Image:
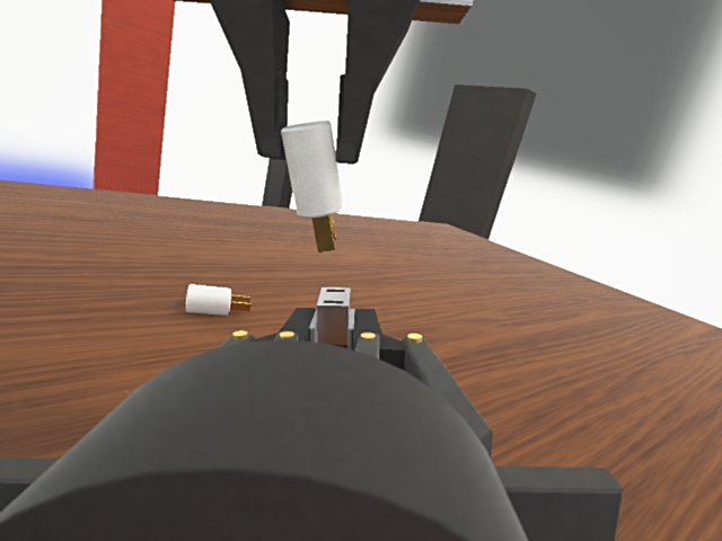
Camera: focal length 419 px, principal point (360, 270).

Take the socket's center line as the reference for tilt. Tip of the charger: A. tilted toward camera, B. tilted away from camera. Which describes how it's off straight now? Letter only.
B
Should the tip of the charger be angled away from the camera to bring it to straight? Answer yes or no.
no
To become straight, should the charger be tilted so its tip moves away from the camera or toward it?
It should be tilted so its tip moves toward the camera.
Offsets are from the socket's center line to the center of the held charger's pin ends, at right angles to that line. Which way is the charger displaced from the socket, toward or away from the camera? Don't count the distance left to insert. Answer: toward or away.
away
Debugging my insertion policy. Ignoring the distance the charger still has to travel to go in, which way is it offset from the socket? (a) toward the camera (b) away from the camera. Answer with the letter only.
b
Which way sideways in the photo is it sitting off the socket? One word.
left
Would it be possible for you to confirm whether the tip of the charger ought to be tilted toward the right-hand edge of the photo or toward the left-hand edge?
It ought to be tilted toward the left-hand edge.
